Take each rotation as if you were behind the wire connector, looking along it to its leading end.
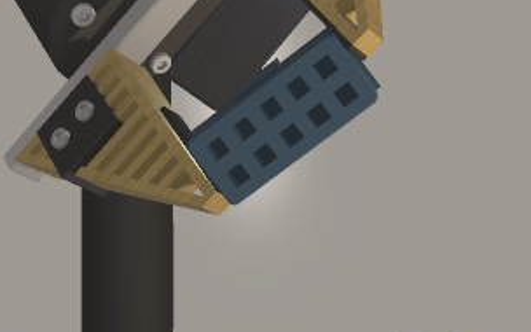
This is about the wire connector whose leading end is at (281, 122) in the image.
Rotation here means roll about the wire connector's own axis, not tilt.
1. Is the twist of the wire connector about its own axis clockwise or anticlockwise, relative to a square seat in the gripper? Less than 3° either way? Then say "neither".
Anticlockwise
